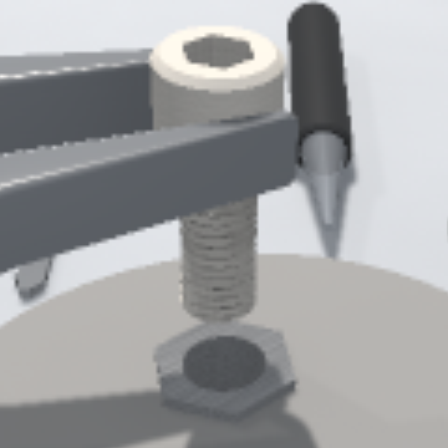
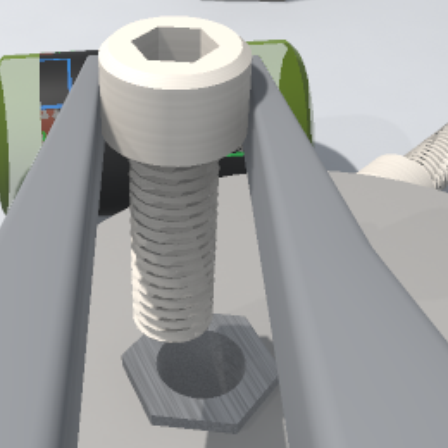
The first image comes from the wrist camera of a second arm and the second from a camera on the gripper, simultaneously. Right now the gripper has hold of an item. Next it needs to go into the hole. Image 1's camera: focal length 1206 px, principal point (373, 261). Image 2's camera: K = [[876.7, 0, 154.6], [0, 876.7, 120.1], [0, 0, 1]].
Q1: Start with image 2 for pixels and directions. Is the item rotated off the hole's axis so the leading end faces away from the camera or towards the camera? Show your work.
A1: If it were straight, the item would be seen about 45° from end-on
It's seen about 47° from end-on
Its rear end leans 47 - 45 = 2° away from the camera, so its leading end points towards the camera
Final answer: Towards
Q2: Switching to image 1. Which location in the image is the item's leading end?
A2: (218, 301)
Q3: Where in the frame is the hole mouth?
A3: (224, 362)
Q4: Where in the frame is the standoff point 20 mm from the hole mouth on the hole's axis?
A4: (220, 263)
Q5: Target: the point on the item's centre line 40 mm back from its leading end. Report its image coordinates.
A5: (218, 77)
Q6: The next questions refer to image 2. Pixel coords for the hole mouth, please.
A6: (201, 362)
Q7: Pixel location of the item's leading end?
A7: (172, 315)
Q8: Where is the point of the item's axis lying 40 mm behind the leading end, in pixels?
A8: (174, 73)
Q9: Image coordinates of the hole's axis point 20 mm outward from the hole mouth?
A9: (203, 262)
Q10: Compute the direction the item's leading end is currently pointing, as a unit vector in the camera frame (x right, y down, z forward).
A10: [0.00, 0.86, 0.51]
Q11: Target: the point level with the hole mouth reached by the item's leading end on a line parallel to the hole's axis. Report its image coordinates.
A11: (172, 359)
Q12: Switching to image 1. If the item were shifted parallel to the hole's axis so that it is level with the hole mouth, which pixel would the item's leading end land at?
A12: (220, 346)
